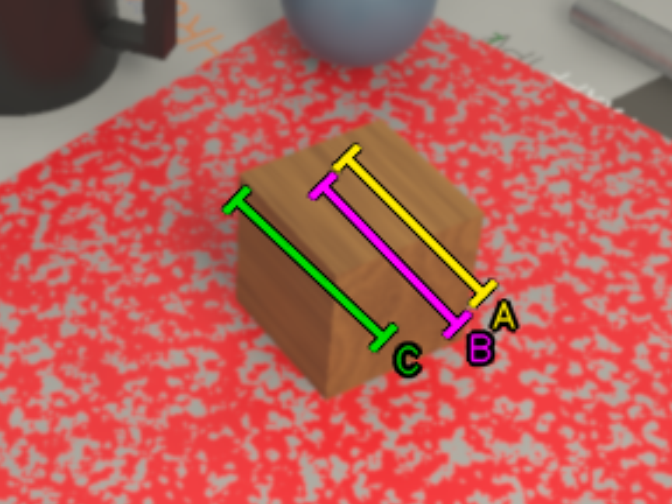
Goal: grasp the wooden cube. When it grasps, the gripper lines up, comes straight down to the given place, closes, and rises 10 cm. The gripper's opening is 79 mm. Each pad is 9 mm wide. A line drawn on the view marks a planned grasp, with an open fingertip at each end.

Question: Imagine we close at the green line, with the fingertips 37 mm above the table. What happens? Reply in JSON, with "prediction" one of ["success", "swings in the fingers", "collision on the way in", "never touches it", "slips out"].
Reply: {"prediction": "success"}
